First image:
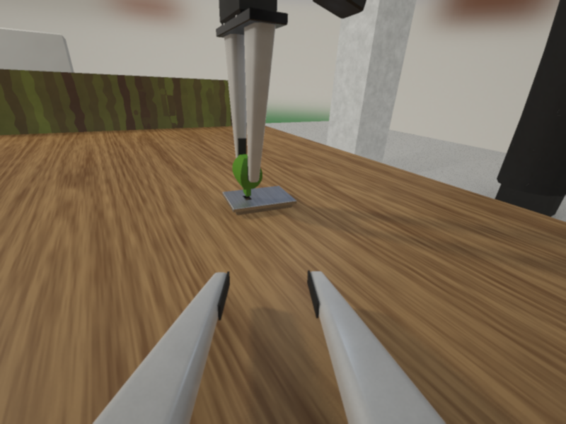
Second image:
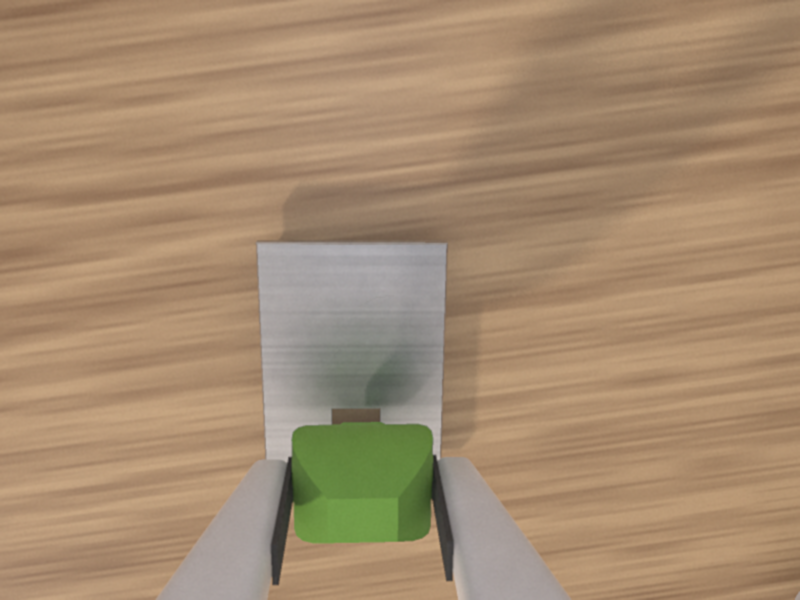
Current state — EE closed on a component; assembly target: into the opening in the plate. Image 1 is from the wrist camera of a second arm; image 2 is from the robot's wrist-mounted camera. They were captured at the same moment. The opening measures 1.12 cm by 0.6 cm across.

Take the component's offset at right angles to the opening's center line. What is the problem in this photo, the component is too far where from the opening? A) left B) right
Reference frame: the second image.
B
